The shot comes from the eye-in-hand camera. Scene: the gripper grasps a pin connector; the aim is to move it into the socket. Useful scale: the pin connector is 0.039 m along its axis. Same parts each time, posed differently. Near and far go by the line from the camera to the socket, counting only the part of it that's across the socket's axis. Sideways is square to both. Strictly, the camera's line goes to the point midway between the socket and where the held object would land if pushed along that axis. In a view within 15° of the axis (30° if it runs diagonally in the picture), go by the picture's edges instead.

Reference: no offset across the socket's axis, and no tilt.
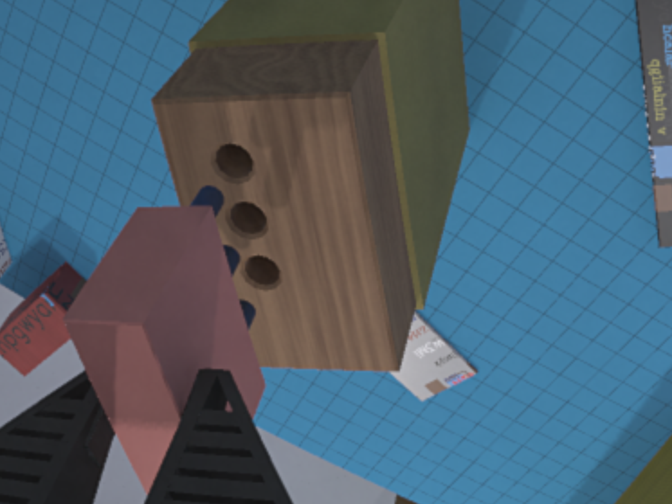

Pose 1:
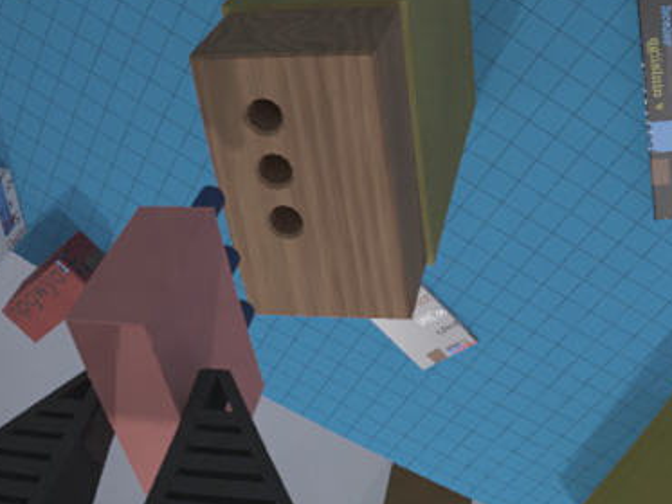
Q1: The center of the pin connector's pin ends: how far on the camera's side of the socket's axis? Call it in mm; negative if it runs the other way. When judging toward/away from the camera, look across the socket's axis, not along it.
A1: -0.9
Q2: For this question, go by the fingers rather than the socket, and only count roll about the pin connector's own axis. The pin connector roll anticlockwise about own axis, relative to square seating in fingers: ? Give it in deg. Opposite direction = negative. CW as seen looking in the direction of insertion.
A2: -1
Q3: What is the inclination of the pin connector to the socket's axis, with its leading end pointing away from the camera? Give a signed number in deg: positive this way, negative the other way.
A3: 0

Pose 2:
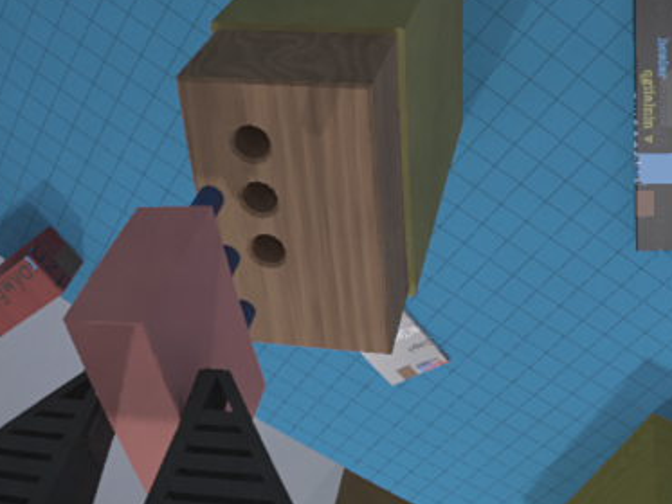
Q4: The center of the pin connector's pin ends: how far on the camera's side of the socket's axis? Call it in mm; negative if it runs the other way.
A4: 0.2
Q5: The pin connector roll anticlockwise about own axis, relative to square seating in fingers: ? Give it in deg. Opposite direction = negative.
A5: 0
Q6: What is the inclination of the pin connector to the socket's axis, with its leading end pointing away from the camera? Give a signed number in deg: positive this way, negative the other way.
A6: 0

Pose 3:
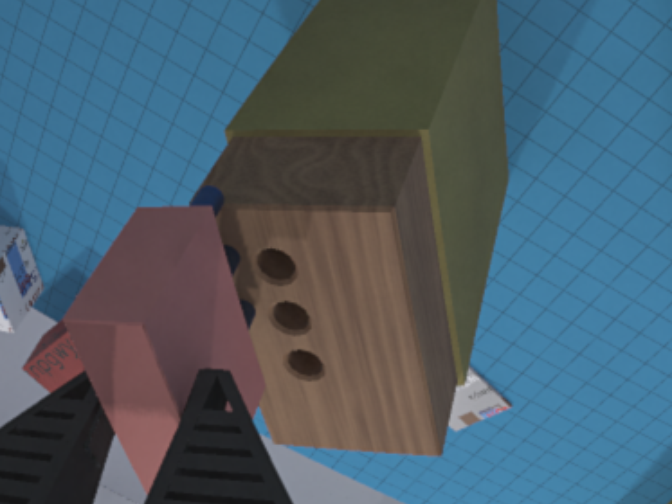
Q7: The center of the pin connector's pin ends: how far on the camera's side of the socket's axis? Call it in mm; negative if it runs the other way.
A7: 7.9
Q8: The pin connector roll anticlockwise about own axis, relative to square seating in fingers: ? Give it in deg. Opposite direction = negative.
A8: 0
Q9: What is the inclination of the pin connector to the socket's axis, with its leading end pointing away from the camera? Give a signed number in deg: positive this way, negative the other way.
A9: 3

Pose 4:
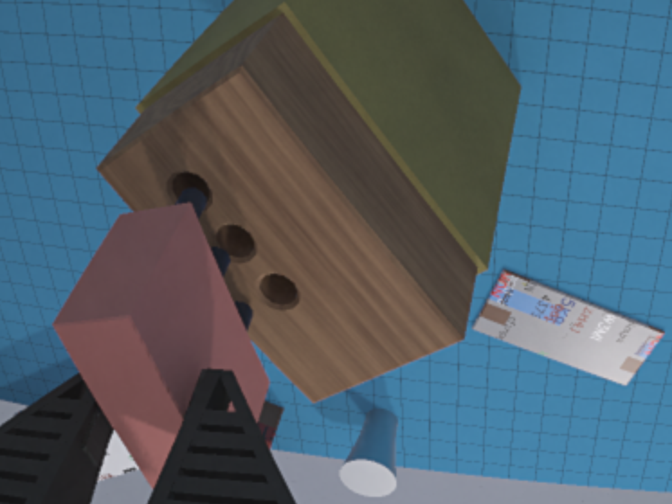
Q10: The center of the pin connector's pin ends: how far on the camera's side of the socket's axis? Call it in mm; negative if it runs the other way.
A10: -3.5
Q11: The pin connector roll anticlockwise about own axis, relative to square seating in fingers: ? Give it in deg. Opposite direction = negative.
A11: 7
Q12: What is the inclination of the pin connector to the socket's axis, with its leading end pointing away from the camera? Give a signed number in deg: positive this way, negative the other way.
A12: 3
